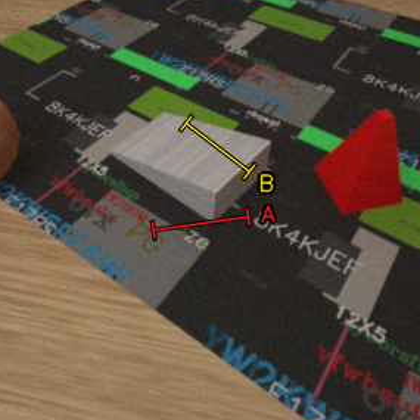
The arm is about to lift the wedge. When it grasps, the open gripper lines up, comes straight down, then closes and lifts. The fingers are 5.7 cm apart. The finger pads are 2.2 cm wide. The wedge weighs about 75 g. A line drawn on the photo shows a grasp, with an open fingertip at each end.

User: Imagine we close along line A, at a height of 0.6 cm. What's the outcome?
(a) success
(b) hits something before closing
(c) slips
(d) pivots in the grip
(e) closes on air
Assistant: c
